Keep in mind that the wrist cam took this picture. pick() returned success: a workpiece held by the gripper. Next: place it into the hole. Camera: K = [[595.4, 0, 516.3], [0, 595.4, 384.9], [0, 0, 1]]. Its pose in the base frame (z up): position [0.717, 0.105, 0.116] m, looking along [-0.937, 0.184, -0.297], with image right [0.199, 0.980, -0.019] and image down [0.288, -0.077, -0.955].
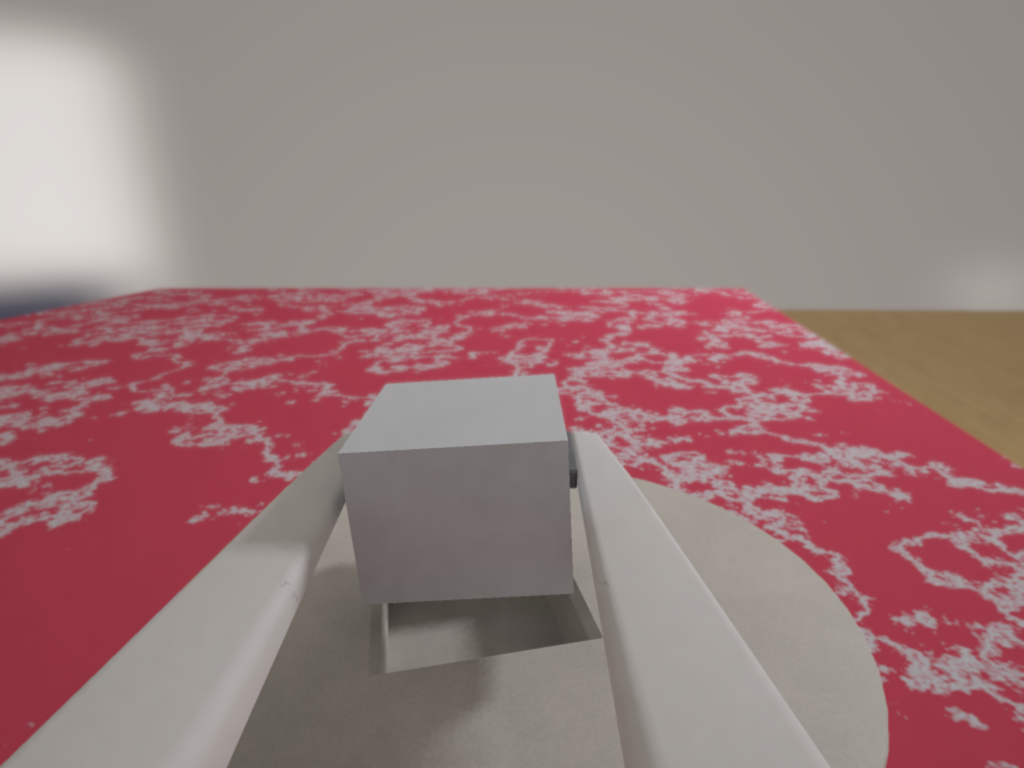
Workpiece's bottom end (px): (475, 540)
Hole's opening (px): (474, 584)
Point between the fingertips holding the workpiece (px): (471, 438)
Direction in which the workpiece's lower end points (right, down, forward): [0.06, 0.95, 0.30]
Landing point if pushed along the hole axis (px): (477, 584)
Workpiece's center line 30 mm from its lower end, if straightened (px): (469, 412)
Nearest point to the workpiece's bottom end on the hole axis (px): (472, 540)
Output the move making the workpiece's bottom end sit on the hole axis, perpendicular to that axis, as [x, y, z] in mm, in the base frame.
[-0.1, -0.6, 0.0]
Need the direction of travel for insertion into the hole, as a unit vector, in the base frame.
[0.00, 0.00, -1.00]
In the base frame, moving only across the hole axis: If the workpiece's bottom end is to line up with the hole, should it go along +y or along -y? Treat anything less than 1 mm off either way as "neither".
neither
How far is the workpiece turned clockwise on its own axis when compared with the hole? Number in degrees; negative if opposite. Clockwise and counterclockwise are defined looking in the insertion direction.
11.5
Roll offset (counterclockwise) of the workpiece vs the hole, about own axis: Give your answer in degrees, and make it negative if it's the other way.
-11.5
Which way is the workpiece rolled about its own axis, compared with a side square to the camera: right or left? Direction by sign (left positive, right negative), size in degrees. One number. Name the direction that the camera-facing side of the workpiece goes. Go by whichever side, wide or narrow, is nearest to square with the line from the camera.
6.8
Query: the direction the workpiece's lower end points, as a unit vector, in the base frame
[0.00, 0.04, -1.00]
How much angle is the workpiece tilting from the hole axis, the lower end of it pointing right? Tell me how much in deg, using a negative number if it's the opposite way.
2.5
